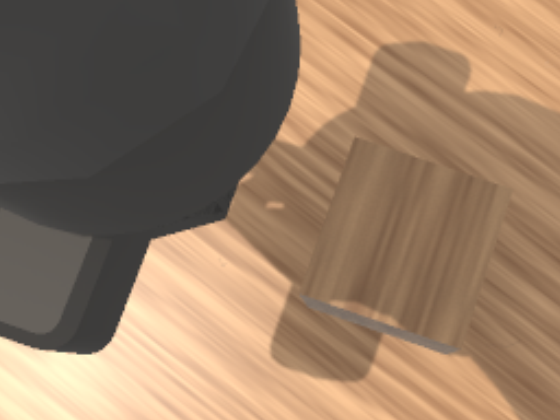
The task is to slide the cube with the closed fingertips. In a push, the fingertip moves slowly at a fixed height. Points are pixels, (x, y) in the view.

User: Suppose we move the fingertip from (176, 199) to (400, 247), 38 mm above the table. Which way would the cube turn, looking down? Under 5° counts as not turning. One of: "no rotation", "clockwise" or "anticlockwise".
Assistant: no rotation
